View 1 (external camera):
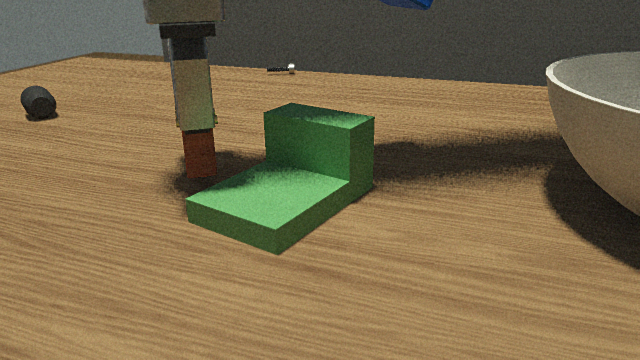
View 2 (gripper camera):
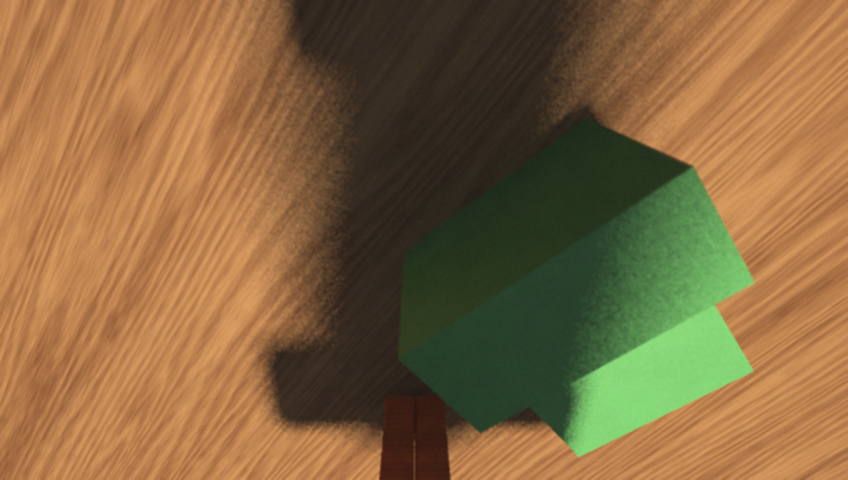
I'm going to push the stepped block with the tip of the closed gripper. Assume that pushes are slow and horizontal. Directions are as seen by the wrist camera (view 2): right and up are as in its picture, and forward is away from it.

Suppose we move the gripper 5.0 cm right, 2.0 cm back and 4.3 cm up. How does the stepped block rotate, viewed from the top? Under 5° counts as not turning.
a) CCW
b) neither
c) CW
a
